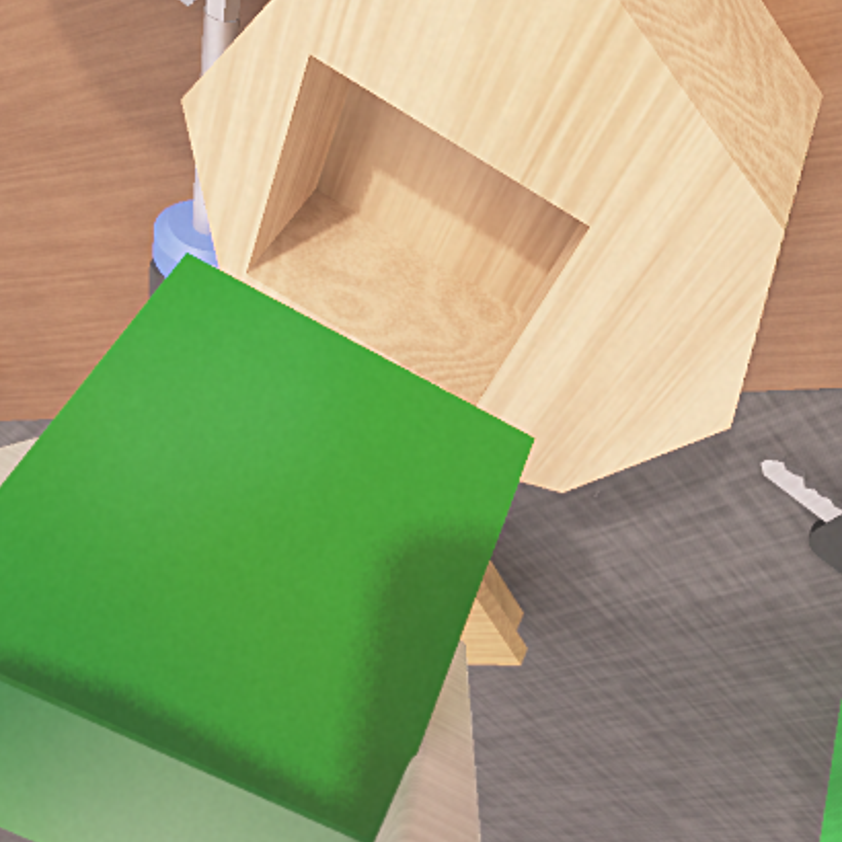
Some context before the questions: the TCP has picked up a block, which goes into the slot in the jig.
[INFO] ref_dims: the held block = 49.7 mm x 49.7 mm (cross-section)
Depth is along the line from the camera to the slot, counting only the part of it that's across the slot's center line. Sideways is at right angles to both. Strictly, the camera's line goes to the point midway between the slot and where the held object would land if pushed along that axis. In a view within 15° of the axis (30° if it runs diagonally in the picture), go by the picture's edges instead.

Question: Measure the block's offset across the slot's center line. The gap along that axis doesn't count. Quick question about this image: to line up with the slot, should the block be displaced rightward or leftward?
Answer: It should be displaced leftward.
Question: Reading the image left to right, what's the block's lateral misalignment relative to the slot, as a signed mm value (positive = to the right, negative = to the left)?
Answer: +6 mm
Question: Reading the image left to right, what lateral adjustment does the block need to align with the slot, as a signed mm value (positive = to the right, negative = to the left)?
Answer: -6 mm
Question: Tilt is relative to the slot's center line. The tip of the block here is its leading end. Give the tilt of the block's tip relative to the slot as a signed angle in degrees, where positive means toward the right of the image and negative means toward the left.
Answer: -3°
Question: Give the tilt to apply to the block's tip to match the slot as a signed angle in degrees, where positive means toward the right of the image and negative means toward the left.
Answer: +3°
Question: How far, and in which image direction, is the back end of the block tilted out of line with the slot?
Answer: 3° to the right
